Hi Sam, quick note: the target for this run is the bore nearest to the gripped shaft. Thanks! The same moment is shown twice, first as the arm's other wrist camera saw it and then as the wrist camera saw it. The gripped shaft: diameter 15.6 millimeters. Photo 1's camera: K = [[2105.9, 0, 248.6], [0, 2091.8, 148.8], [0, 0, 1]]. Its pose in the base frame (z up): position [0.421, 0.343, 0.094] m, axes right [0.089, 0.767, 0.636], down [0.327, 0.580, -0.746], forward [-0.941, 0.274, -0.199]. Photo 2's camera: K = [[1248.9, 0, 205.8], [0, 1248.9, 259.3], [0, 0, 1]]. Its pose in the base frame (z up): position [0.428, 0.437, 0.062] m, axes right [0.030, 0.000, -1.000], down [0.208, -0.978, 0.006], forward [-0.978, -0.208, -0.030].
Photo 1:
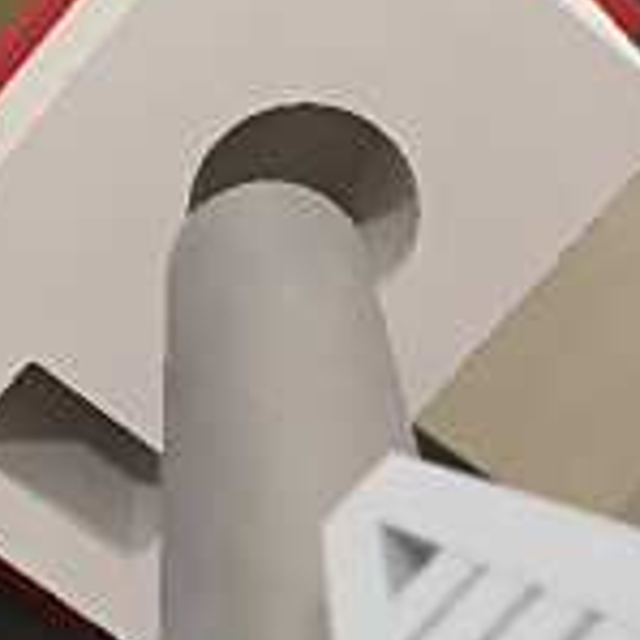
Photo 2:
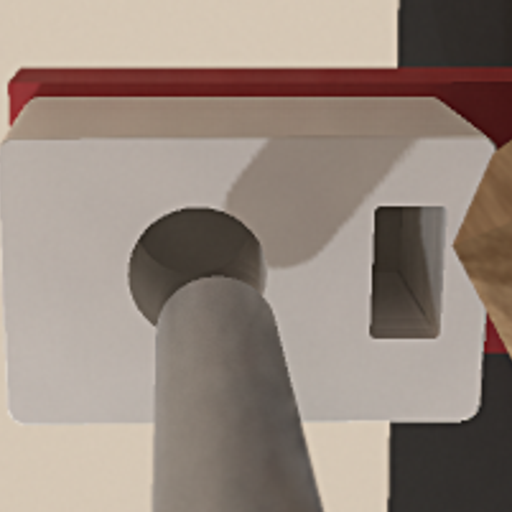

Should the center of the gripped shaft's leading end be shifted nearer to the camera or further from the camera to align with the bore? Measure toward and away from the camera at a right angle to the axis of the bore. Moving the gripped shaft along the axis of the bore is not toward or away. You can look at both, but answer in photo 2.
Nearer

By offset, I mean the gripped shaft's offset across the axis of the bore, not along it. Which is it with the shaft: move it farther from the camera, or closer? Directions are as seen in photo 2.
Move it closer to the camera, 3.2 mm.
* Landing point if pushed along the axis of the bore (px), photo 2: x=212, y=294
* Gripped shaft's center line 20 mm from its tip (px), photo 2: x=222, y=387
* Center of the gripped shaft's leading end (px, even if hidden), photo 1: x=267, y=269
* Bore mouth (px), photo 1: x=303, y=214
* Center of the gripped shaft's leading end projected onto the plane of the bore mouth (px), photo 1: x=260, y=211

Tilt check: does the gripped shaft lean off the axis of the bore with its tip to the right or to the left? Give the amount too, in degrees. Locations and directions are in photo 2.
0°
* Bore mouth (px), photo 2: x=197, y=274
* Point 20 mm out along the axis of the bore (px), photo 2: x=201, y=321
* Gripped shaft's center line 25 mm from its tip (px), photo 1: x=281, y=396

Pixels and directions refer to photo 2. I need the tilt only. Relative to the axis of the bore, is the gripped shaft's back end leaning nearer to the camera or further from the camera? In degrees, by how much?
0°
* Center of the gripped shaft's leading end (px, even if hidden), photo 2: x=216, y=329

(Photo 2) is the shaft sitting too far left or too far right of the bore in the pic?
too far right
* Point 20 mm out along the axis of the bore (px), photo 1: x=318, y=297

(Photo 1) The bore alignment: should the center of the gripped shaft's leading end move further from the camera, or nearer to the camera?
Further
